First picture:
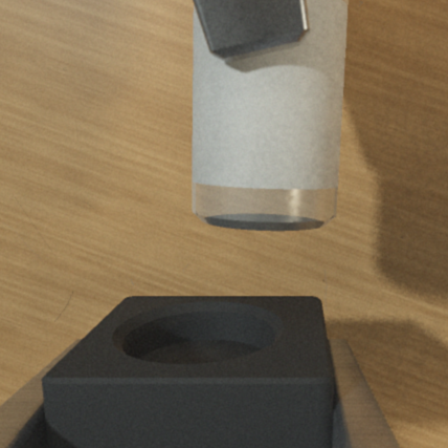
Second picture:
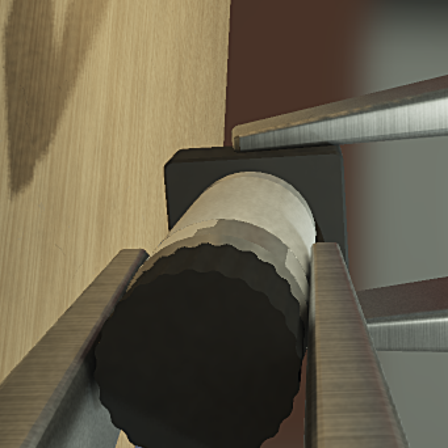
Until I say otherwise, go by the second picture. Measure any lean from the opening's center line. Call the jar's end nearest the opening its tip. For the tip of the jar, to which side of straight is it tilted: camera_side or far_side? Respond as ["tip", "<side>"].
["tip", "far_side"]
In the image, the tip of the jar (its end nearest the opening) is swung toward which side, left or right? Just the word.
right
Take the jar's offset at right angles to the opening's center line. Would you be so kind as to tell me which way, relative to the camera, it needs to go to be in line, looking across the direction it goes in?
Away from the camera
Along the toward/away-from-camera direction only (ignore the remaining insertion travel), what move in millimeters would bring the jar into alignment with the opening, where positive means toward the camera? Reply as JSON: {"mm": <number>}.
{"mm": -15}
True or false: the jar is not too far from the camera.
True
